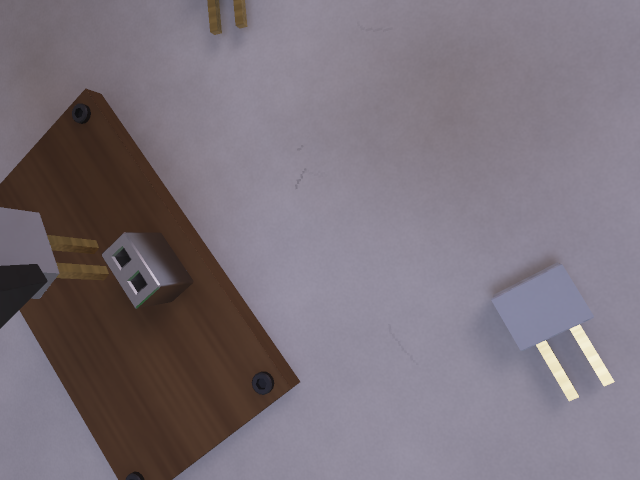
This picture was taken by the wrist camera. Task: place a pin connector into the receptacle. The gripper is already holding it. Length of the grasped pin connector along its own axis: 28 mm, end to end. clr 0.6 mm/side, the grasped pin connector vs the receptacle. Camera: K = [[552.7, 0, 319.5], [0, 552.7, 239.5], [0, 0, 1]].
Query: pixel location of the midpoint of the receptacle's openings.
(129, 270)

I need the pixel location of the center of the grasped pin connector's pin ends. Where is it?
(100, 260)

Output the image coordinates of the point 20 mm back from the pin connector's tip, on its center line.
(14, 253)

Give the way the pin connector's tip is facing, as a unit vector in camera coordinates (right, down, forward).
[0.58, 0.10, 0.81]

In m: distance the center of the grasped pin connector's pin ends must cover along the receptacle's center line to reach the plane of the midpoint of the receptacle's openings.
0.011 m

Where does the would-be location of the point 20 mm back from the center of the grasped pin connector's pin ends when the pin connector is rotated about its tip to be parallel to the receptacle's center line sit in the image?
(31, 263)

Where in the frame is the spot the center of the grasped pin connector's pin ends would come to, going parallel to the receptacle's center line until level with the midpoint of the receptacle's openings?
(129, 258)

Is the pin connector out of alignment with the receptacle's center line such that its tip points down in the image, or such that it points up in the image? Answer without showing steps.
Down

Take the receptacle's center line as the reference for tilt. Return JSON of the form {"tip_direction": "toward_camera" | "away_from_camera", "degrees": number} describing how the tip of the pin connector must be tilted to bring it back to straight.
{"tip_direction": "away_from_camera", "degrees": 15}

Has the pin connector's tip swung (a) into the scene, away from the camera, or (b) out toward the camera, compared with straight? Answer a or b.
b
